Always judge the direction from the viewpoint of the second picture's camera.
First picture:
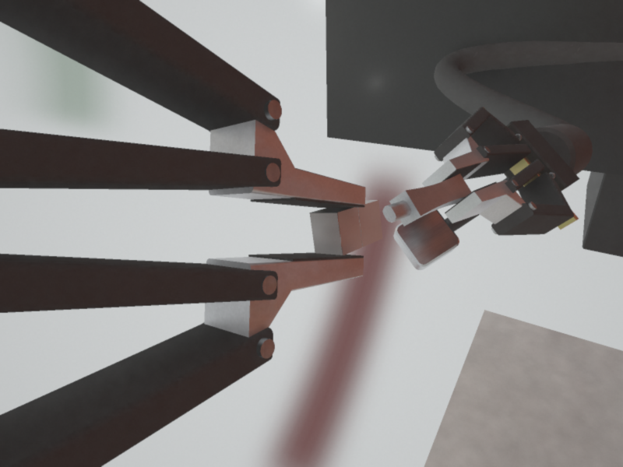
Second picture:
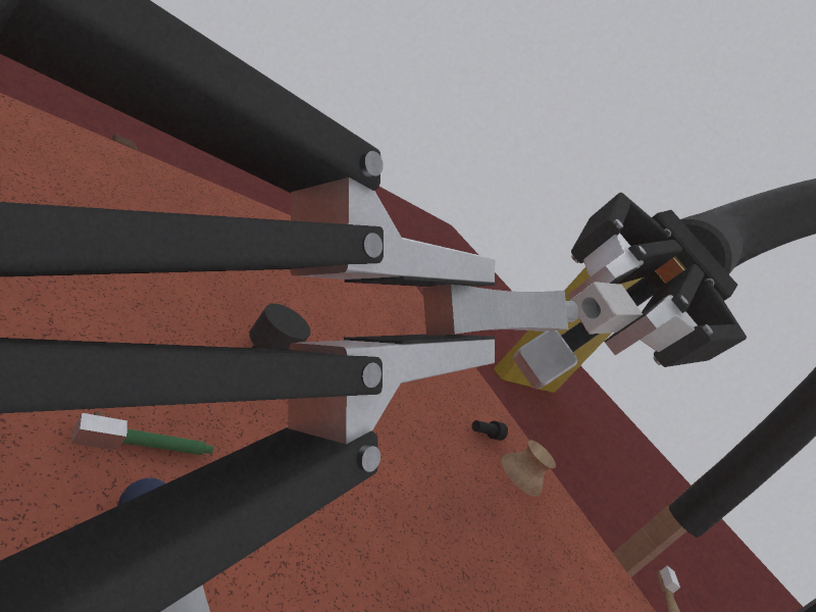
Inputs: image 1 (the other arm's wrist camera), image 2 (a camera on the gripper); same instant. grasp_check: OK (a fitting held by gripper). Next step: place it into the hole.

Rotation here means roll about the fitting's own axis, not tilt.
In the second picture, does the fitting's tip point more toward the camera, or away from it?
Away
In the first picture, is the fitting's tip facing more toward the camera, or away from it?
Toward
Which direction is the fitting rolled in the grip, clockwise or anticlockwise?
Anticlockwise
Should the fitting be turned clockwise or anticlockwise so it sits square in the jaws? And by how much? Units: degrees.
Clockwise, 6.1°
